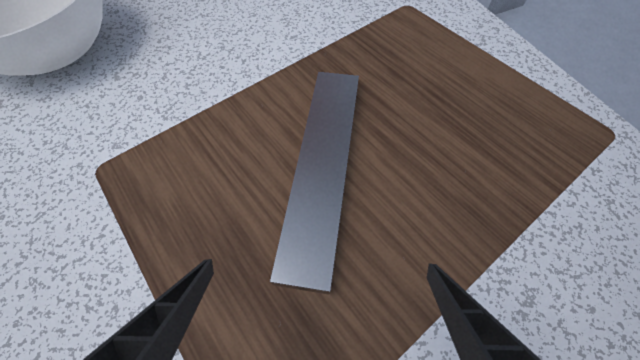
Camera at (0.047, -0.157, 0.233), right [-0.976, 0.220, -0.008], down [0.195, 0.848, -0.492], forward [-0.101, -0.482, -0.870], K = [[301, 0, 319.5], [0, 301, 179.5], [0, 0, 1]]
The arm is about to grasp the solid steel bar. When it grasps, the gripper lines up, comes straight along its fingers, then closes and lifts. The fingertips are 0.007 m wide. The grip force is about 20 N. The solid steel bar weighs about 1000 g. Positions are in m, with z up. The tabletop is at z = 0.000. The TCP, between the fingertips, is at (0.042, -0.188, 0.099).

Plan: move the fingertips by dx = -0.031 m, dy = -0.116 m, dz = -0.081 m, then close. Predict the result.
The fingers miss it, and close on air.

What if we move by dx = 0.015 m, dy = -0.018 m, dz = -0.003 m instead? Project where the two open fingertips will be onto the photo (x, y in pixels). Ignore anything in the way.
(181, 236) and (380, 240)

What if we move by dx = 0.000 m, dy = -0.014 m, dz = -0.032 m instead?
(230, 256) and (400, 259)

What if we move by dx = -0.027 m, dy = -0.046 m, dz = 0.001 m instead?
(260, 168) and (442, 170)

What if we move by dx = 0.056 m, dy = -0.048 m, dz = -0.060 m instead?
(153, 237) and (292, 239)
